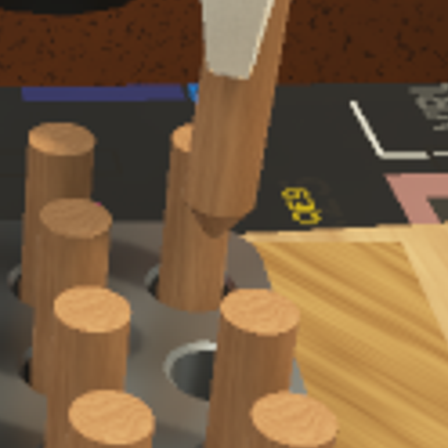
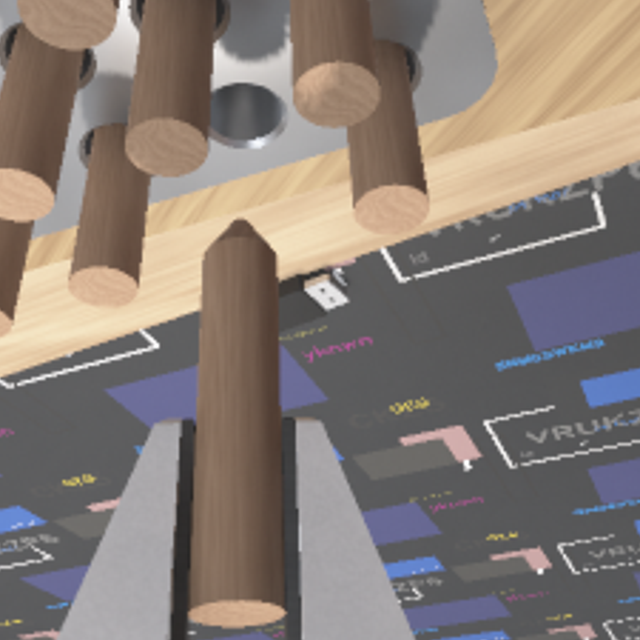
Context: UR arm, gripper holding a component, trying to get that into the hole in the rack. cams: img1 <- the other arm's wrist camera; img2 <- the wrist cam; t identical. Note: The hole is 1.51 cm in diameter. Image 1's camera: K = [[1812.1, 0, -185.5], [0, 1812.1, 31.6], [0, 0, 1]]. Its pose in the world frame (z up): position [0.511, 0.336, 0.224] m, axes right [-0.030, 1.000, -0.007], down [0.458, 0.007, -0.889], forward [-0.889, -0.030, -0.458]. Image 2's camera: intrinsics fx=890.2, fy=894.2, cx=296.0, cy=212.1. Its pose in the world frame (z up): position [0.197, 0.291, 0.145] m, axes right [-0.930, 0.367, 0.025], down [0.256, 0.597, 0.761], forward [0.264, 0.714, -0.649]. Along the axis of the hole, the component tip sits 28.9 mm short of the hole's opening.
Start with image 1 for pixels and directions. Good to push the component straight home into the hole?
Not yet. Tilt the component's back end 2° to the left, pivoting on its leading end. Shift the component 0.003 m to the right. Then guide it straight in.
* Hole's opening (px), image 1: [213, 371]
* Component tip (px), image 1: [213, 233]
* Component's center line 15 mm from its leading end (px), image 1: [224, 159]
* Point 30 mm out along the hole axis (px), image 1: [229, 231]
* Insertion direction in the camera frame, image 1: [0.01, 0.89, 0.46]
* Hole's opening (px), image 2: [243, 116]
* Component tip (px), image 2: [240, 223]
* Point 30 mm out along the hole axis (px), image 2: [241, 239]
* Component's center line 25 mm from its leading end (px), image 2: [239, 355]
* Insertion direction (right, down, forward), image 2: [-0.02, -0.76, 0.65]
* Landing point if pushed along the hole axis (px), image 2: [243, 106]
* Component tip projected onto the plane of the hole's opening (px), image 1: [198, 367]
